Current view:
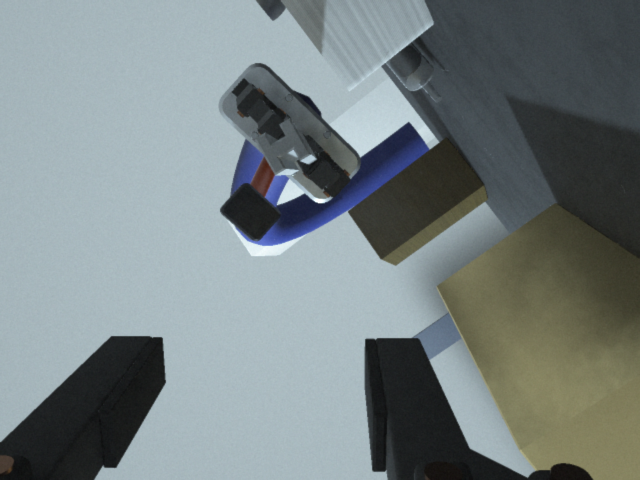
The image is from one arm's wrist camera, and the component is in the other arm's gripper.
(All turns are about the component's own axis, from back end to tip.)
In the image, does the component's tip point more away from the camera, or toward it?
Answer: Toward

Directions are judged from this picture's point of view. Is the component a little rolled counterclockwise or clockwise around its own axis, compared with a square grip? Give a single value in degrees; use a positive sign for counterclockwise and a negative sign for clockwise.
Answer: -17
